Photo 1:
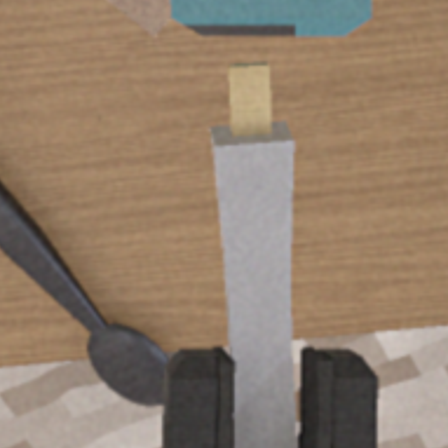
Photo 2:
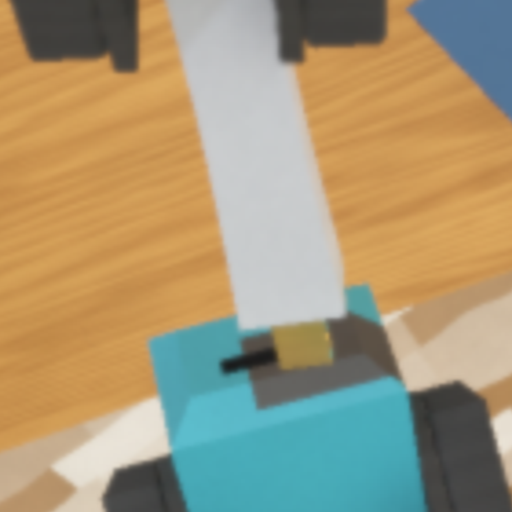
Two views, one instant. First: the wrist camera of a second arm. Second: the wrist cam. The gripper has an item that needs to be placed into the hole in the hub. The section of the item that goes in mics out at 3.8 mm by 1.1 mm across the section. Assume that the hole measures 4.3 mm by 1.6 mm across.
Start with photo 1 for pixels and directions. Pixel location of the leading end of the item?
(248, 64)
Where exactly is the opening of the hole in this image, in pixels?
(292, 29)
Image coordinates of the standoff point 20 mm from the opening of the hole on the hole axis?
(295, 219)
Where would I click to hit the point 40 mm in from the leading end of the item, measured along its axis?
(263, 429)
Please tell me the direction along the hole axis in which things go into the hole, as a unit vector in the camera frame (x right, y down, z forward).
[0.00, -0.93, -0.37]
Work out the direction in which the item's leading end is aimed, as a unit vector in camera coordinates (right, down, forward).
[-0.01, -0.94, -0.35]
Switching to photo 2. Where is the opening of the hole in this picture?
(249, 360)
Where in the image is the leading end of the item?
(307, 361)
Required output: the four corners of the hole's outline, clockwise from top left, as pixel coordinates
(219, 360), (274, 346), (279, 360), (223, 375)
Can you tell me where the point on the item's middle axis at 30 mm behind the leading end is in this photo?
(230, 22)
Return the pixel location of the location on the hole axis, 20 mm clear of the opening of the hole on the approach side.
(198, 152)
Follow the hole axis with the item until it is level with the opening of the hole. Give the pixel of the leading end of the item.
(311, 382)
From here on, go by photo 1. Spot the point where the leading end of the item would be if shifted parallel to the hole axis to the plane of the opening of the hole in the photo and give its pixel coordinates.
(247, 41)
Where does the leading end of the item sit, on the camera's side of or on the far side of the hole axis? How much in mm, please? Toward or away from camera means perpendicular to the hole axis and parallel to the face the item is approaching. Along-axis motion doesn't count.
camera's side, 3.6 mm
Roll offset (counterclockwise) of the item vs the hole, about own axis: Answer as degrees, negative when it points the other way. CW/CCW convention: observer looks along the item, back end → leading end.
-10
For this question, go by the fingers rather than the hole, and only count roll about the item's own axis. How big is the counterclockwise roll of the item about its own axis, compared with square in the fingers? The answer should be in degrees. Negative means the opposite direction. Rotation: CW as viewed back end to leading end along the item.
0
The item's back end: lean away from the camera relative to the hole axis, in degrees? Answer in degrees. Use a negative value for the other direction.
-1
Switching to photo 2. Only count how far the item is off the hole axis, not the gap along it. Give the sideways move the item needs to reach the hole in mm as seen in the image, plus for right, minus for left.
-4.2 mm
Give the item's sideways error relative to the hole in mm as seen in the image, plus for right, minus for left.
+4.2 mm
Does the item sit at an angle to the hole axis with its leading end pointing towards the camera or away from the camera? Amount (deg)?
away, 1°
